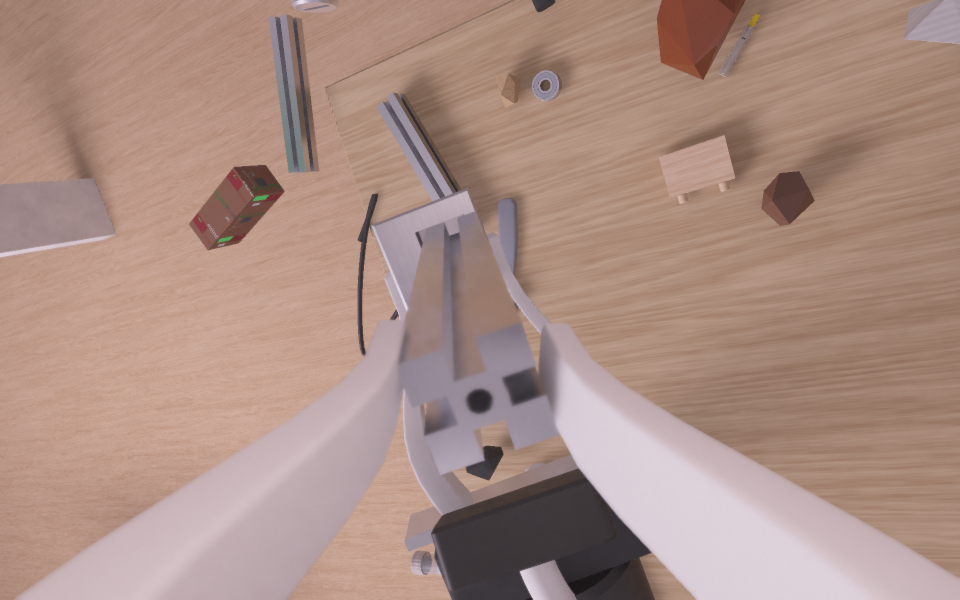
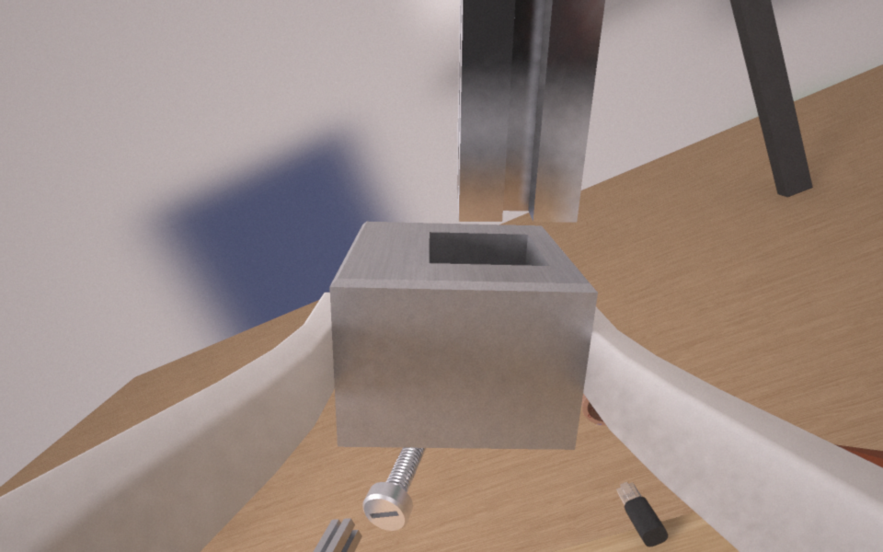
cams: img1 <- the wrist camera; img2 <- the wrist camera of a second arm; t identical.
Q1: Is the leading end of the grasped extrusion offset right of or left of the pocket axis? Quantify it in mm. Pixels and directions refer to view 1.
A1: right, 4 mm
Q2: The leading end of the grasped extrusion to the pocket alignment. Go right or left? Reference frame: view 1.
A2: left
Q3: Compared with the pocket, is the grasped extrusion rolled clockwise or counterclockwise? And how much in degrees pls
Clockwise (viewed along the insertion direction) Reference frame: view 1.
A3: clockwise, 1.6°
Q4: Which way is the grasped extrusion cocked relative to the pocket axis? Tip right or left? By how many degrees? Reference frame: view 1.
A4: left, 0.7°
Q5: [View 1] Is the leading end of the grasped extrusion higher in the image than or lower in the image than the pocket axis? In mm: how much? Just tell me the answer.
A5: higher, 2 mm
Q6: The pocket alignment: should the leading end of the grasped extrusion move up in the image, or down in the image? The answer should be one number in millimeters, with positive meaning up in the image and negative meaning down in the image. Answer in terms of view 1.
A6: -2
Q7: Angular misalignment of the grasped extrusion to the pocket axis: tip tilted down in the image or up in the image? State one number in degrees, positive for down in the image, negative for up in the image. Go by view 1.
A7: -6.8
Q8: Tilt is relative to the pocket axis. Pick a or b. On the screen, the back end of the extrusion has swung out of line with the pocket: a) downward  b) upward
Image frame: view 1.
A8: a
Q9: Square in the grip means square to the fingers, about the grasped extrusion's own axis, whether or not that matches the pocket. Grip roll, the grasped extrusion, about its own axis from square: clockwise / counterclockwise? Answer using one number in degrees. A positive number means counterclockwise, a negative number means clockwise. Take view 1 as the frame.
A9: 21.3
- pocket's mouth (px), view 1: [448, 247]
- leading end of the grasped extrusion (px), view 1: [459, 244]
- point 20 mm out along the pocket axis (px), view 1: [448, 251]
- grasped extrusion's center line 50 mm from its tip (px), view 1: [463, 274]
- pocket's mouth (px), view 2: [483, 247]
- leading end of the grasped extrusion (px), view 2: [511, 203]
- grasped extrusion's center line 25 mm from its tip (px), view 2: [520, 57]
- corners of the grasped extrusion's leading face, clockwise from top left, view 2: [456, 187], [554, 188], [576, 222], [458, 221]
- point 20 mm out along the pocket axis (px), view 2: [490, 140]
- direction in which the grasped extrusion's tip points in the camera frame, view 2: [0.00, 0.90, 0.45]
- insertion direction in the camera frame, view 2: [-0.03, 0.94, 0.34]
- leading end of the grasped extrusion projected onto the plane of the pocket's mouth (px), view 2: [507, 247]
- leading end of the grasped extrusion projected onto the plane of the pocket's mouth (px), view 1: [459, 242]
